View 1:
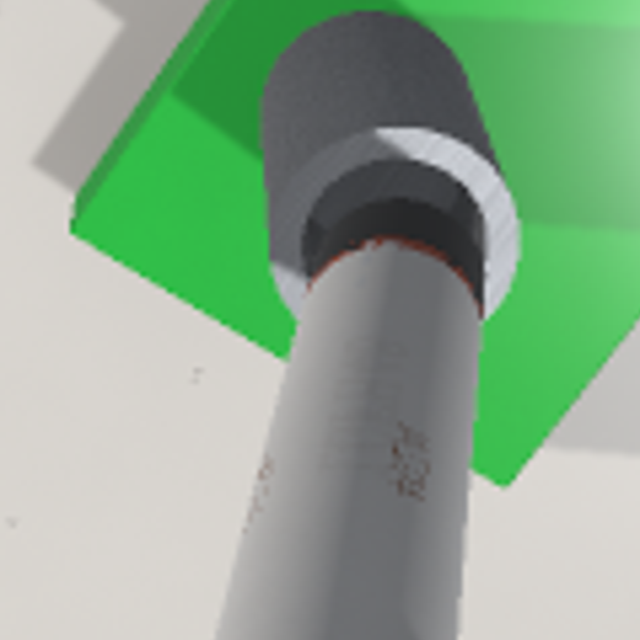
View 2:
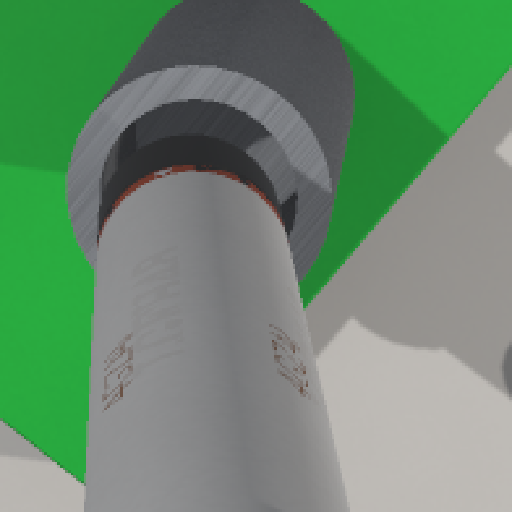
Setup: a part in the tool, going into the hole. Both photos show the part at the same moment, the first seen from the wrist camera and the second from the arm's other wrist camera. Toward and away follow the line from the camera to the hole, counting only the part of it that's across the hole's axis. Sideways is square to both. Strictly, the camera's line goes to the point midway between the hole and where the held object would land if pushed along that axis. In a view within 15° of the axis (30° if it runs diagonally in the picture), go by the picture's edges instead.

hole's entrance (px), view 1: [395, 245]
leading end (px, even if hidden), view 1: [400, 274]
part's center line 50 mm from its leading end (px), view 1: [358, 517]
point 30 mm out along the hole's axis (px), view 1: [422, 368]
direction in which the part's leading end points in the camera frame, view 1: [-0.04, -0.37, 0.93]
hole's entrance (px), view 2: [197, 196]
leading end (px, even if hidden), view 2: [189, 219]
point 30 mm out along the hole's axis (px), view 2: [155, 293]
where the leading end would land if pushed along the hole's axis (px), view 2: [199, 196]
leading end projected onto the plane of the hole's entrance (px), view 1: [393, 245]

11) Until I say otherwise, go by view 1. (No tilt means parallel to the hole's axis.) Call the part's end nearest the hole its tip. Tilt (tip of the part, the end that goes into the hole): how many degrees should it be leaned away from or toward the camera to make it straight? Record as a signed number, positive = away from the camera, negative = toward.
-2°

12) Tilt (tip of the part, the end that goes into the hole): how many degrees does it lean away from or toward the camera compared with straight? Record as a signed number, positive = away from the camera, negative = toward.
2°

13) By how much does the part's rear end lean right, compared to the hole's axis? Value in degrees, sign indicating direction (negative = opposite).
-8

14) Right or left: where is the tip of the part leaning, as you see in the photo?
right

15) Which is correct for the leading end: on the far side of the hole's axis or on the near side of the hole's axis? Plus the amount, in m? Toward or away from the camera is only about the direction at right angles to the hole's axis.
0.000 m
